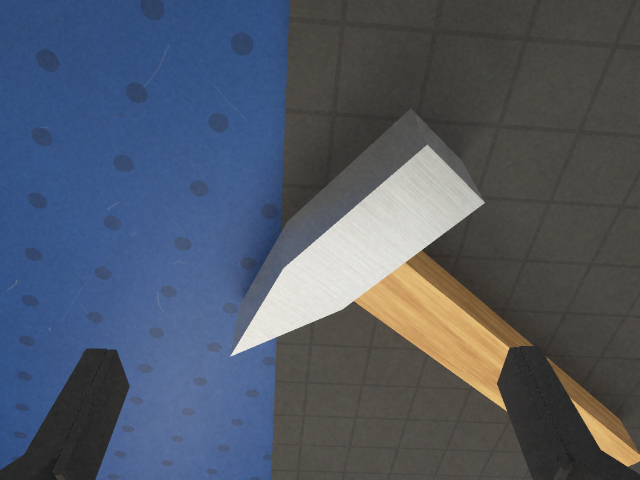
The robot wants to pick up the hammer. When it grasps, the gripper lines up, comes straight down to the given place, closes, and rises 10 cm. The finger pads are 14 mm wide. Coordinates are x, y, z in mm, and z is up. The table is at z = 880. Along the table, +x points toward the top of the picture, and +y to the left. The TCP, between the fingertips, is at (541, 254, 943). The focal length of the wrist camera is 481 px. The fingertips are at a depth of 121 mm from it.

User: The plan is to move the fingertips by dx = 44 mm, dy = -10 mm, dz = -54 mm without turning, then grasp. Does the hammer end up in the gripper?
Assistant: No.
